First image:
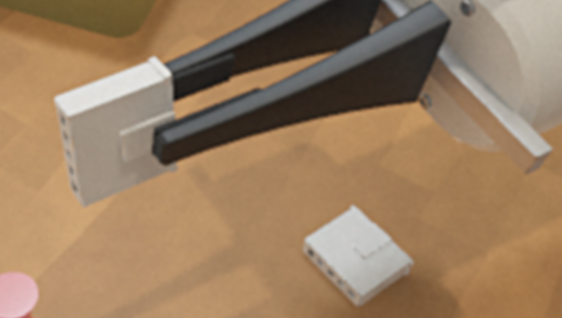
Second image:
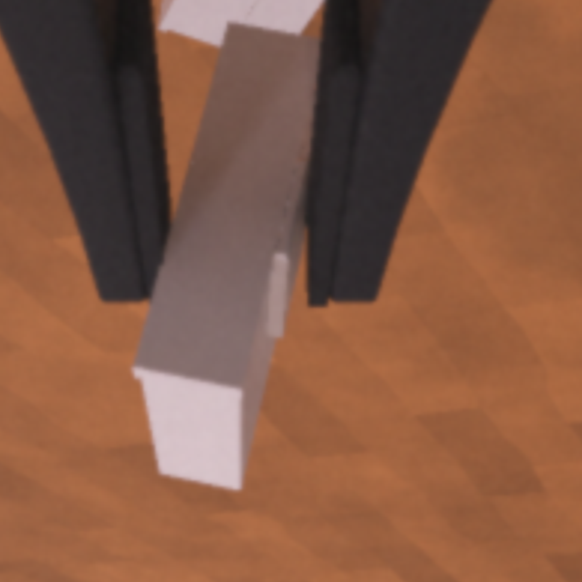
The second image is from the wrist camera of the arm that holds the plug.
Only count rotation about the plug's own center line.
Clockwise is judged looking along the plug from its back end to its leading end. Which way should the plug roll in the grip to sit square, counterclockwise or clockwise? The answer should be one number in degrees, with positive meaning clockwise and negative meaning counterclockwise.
-13
